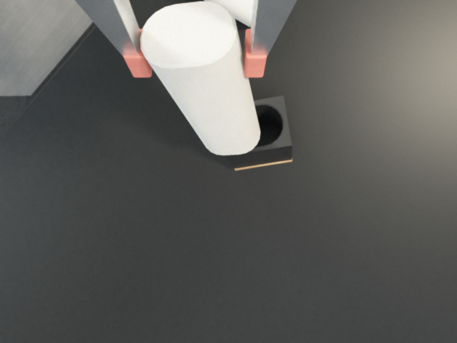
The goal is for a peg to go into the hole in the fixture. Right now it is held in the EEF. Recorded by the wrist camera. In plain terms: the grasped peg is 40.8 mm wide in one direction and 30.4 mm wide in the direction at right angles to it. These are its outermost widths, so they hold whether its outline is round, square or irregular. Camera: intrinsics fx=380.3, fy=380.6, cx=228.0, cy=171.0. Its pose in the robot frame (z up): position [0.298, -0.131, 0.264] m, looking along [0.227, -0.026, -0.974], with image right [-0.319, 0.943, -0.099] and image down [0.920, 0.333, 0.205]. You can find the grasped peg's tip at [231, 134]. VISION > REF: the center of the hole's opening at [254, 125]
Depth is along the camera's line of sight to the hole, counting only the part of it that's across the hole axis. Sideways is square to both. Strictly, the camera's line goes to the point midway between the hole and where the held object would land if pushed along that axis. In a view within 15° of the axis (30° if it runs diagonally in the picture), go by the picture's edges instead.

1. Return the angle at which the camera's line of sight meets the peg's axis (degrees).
23
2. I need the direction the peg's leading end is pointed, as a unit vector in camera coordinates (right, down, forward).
[0.16, 0.26, 0.95]
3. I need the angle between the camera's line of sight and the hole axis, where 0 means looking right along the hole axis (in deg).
18
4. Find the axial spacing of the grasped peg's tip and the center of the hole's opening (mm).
13.7
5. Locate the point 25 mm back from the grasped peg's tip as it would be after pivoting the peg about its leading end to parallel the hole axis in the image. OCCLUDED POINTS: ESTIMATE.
[225, 124]
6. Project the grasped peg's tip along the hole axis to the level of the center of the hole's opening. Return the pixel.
[234, 139]
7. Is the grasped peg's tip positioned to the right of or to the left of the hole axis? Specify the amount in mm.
17.6 mm left
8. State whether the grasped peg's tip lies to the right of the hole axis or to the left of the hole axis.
Left
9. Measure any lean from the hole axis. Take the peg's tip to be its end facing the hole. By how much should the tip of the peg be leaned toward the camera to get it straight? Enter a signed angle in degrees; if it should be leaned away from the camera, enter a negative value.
-5°
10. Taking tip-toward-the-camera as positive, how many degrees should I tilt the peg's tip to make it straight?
-5 degrees
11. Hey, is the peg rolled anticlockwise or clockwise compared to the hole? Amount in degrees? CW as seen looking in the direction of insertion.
7° clockwise
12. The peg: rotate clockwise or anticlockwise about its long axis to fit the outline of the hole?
Anticlockwise
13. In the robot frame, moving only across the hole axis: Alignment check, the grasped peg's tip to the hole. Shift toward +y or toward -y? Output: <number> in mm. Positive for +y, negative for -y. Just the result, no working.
10.6
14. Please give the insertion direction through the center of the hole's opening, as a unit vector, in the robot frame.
[0.33, 0.18, -0.93]
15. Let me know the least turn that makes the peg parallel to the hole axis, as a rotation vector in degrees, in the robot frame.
[-2, 5, 0]
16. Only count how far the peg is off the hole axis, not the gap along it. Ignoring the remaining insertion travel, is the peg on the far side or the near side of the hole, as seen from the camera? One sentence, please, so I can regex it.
It is on the near side.
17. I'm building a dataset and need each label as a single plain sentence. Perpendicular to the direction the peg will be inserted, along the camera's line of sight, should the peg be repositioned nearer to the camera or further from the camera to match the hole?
It should be repositioned further from the camera.
